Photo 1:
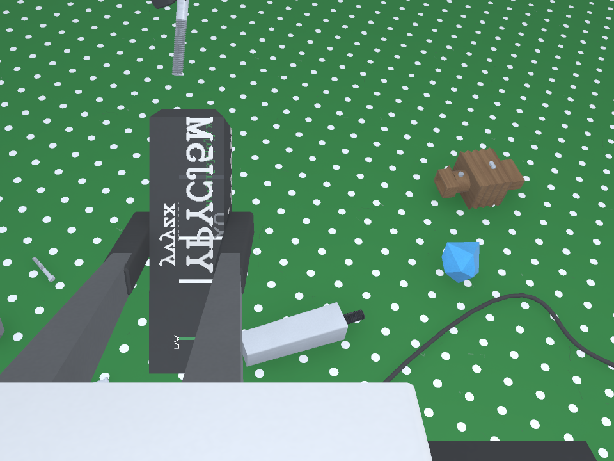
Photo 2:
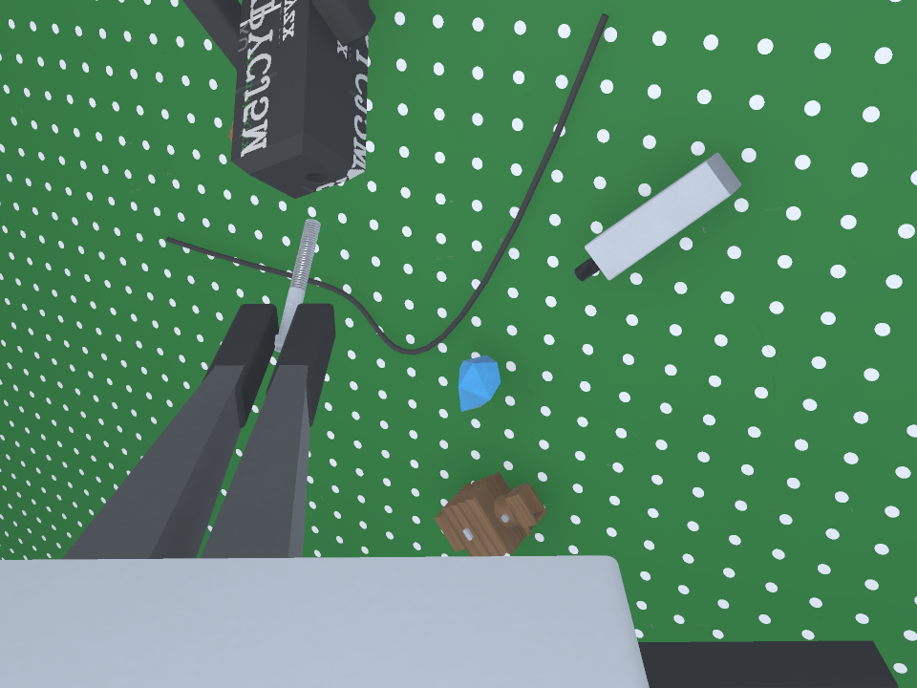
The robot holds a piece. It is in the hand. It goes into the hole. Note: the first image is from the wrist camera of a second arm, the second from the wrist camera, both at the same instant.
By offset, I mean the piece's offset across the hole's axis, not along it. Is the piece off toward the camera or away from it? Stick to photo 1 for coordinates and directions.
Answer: toward
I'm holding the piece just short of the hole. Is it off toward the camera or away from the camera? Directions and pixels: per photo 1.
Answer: It's off toward the camera.
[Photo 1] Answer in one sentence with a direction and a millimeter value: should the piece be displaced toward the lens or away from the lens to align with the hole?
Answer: It should be displaced 2 mm away from the lens.
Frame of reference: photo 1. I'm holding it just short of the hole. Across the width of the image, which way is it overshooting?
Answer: To the left.
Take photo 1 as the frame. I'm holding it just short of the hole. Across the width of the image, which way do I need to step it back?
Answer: To the right.
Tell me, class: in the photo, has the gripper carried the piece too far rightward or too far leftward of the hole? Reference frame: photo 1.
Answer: It has carried it too far leftward.
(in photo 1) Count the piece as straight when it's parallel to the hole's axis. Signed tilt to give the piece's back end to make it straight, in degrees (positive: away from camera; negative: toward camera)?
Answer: +9°
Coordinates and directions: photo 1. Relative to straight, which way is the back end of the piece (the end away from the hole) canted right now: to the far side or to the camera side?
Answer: Camera side
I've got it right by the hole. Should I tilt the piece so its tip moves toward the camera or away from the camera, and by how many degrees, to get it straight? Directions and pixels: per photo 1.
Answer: Tip toward the camera, 9°
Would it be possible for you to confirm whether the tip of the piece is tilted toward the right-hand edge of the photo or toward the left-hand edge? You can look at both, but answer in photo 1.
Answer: It is tilted toward the left-hand edge.
